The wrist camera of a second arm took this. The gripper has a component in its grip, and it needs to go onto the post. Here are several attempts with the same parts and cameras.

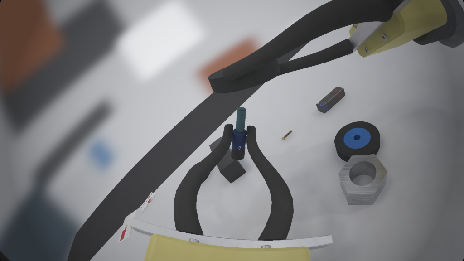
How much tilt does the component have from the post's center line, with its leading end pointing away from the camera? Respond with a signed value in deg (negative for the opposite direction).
3
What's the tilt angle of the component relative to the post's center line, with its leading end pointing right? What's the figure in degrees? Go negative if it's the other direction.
21
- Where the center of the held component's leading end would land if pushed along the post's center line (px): [243, 108]

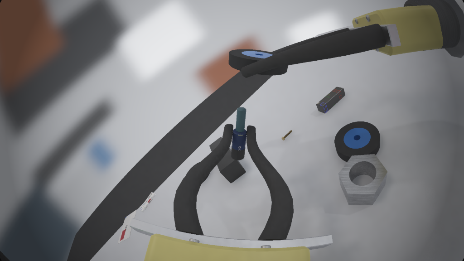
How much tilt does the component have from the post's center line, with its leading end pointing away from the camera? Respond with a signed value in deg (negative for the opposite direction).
9
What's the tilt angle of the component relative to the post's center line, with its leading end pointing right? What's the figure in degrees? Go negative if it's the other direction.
-1
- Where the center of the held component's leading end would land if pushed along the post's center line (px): [254, 99]

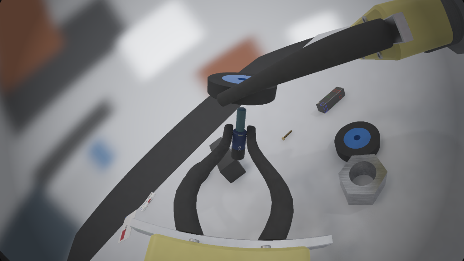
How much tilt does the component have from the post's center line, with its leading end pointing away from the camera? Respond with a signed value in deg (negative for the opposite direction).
3
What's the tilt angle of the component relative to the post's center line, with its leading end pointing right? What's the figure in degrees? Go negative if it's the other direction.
-1
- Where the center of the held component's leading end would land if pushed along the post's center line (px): [240, 107]

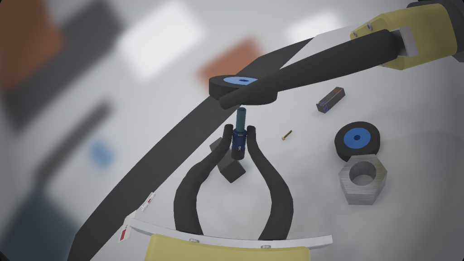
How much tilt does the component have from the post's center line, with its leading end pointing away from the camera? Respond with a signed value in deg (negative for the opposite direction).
0
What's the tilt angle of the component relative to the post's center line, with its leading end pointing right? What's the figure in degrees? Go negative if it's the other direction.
0
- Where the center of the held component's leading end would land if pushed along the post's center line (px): [241, 108]

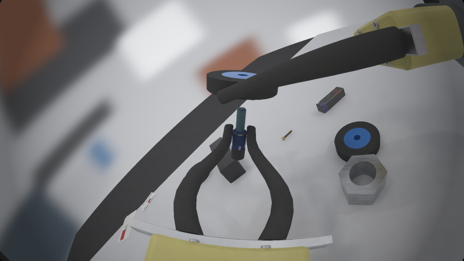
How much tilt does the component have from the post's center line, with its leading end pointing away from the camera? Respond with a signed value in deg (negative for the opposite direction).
0
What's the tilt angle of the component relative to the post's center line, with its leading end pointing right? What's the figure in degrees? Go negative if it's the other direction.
0
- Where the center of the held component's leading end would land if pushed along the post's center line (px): [240, 109]

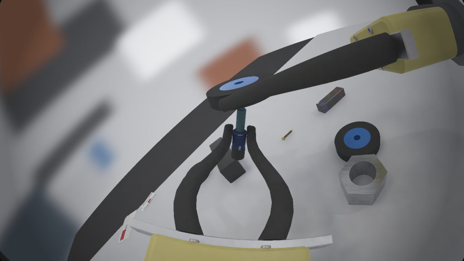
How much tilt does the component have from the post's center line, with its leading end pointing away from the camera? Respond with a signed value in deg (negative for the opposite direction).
2
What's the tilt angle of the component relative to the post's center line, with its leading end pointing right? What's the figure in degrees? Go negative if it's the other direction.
20
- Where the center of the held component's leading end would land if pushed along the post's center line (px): [241, 108]

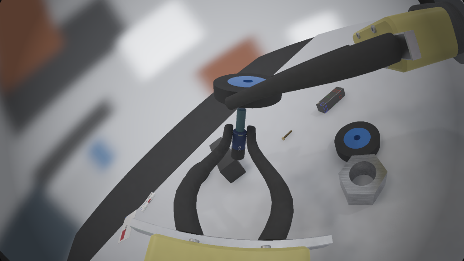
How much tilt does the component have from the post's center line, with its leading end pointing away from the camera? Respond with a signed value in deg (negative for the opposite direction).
5
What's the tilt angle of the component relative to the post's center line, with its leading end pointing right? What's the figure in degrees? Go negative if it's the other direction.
3
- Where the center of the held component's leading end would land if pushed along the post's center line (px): [246, 108]

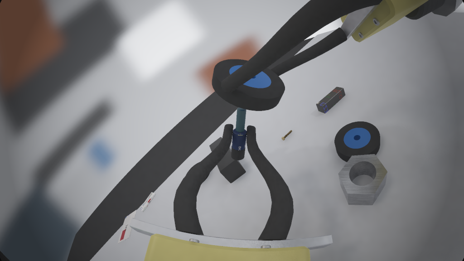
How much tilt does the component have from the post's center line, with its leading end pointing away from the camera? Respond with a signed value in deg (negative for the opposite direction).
19
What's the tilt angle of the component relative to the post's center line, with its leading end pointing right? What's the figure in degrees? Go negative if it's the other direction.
-11
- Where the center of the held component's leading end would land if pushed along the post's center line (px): [244, 109]
